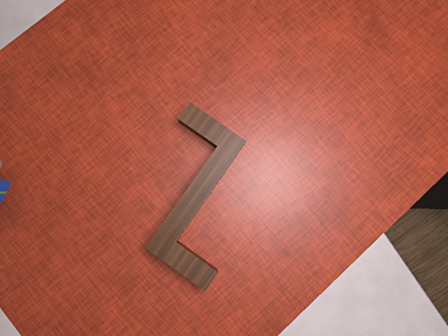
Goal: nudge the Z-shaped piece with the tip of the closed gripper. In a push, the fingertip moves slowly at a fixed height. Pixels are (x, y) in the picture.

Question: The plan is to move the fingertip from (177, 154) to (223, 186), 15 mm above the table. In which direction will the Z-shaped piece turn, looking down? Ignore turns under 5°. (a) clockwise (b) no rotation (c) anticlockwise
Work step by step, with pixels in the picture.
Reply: In the picture, it goes mostly right.
The center of mass is at (197, 193).
The push's line passes above the center of mass.
Pushing right, above the center of mass, turns it clockwise.
Answer: a
